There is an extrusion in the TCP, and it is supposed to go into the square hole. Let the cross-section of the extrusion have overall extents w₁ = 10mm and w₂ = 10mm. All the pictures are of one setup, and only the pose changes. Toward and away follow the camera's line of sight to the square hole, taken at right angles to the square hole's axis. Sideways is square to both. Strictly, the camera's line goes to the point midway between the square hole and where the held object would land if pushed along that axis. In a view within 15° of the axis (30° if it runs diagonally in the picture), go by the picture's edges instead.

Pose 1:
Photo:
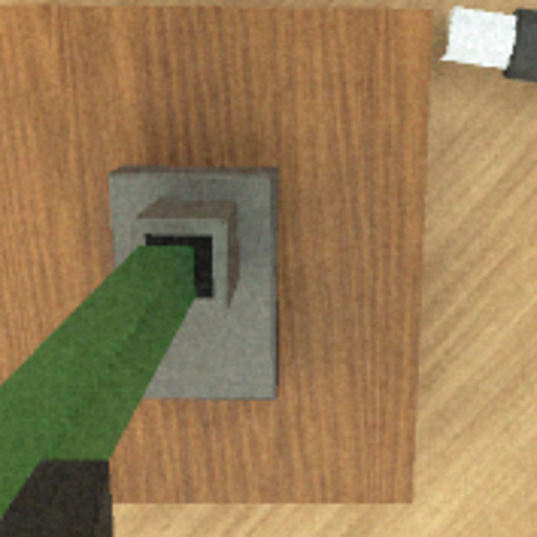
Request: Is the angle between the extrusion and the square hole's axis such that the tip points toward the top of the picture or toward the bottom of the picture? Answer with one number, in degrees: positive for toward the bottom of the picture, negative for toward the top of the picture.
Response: 0

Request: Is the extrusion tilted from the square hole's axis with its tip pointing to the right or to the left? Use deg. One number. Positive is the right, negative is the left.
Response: 0

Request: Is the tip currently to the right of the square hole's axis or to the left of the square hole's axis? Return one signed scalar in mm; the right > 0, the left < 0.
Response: -1.8

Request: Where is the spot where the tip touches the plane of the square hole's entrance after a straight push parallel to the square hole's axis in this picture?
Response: (169, 268)

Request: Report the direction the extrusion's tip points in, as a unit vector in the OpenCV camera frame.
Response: [-0.01, -0.29, 0.96]

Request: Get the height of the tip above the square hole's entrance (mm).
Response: 3.9 mm

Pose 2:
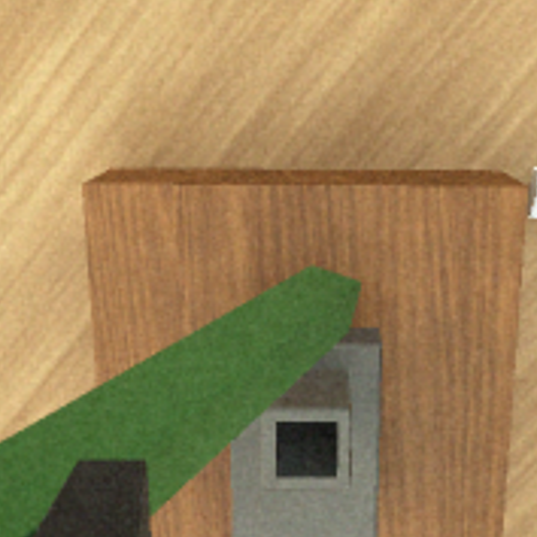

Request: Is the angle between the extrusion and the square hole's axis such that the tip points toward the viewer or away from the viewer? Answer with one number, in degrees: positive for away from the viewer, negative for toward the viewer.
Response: 3

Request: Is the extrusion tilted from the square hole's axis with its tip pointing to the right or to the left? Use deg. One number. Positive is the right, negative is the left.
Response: 17

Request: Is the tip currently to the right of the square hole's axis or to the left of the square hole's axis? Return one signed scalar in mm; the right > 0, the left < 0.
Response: 4.0

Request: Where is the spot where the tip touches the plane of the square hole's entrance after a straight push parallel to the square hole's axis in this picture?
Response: (327, 286)

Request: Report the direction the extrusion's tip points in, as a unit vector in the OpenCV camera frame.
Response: [0.28, -0.24, 0.93]

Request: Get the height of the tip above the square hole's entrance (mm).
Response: 9.5 mm

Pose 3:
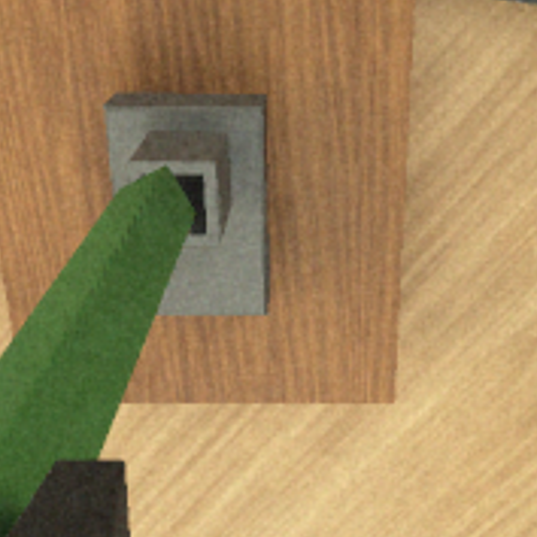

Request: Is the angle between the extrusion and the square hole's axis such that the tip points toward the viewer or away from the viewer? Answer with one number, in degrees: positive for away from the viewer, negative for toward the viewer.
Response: 1

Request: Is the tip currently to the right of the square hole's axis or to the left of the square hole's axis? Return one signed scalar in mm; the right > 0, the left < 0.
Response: -2.9

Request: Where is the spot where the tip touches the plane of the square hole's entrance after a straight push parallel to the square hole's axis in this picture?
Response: (173, 171)

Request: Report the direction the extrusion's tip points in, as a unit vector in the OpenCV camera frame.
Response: [-0.02, -0.43, 0.90]

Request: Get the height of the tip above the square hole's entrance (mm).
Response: 18.8 mm

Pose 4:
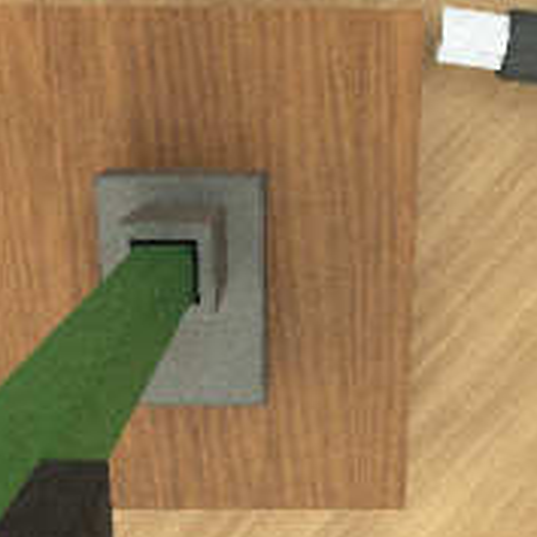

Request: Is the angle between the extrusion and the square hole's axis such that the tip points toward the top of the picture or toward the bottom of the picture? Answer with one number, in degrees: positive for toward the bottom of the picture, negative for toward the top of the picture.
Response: 0

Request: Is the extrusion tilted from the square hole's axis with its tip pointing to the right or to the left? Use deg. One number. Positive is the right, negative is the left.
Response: 0

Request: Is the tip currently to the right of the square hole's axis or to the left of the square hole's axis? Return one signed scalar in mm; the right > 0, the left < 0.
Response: 0.0

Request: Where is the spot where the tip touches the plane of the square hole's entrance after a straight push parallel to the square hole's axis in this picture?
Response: (164, 272)

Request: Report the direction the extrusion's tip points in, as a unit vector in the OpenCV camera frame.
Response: [-0.01, -0.29, 0.96]

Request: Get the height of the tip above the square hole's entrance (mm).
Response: 0.8 mm

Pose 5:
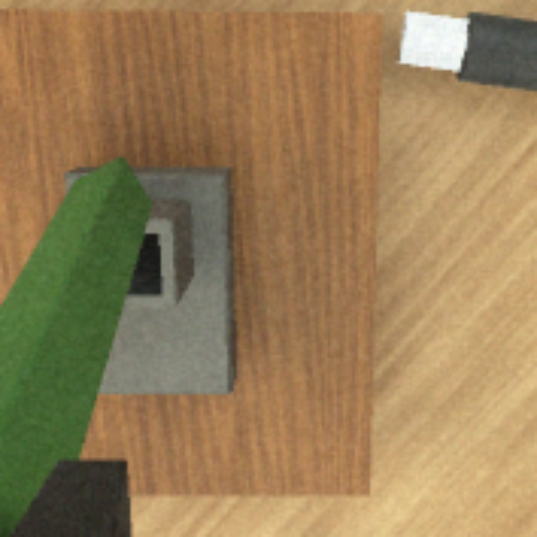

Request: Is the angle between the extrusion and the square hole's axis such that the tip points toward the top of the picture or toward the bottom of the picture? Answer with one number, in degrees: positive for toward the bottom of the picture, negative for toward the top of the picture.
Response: -9

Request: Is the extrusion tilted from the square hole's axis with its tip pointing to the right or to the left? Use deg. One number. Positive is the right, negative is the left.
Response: -4

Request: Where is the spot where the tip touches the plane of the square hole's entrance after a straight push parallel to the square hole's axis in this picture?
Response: (126, 185)

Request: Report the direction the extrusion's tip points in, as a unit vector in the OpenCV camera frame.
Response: [-0.09, -0.44, 0.89]

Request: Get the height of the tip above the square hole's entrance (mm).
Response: 10.4 mm

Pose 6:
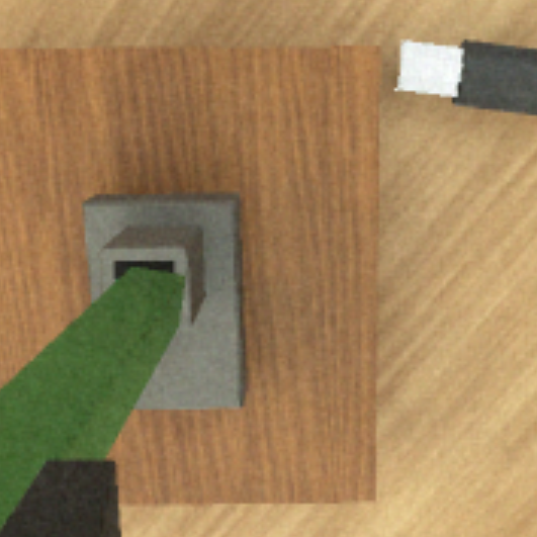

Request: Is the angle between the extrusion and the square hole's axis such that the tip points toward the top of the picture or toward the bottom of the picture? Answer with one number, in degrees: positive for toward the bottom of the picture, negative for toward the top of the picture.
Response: 3

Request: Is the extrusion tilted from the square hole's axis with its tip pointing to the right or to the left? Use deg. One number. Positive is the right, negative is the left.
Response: -1

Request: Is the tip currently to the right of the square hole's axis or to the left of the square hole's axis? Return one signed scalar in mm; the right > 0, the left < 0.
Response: 5.1

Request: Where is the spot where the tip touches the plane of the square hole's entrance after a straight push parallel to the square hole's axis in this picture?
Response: (170, 274)

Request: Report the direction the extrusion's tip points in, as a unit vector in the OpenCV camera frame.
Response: [-0.03, -0.24, 0.97]

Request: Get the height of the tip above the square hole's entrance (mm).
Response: 17.9 mm

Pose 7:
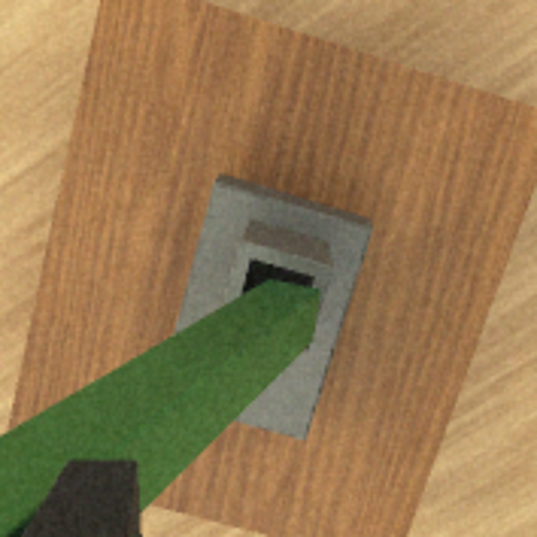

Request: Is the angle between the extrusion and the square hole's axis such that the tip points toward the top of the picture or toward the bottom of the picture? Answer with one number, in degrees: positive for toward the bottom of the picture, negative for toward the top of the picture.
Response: 4

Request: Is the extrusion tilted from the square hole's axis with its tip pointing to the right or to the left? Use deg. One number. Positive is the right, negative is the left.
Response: 13

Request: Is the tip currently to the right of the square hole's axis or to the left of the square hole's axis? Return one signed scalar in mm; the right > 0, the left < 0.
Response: 2.9

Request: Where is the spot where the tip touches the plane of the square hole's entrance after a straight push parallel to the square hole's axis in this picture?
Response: (290, 305)

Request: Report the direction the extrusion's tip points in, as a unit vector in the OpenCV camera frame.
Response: [0.21, -0.22, 0.95]

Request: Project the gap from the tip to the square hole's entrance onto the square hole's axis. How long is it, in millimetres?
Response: Can't tell exactly when looking along the axis: roughly 0 to 12 mm. A look from the side would help.

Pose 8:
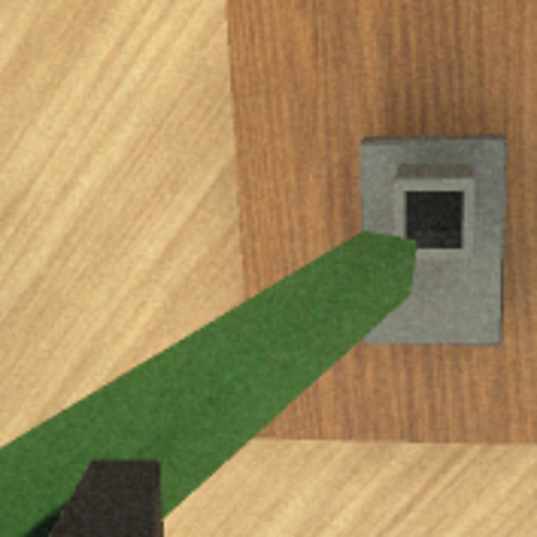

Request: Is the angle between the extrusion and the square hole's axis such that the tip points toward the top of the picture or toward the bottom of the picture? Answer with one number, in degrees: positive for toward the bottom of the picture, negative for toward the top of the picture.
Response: -1

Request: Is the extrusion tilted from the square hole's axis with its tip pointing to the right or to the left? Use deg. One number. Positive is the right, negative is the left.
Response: 15

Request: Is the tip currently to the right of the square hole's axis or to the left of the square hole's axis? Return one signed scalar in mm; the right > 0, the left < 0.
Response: -7.5

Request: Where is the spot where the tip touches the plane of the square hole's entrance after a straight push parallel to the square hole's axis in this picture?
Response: (397, 223)

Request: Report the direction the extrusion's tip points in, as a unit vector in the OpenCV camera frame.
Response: [0.38, -0.31, 0.87]

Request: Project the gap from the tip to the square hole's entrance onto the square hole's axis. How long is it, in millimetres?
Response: Can't tell exactly when looking along the axis: roughly 26 to 45 mm. A look from the side would help.
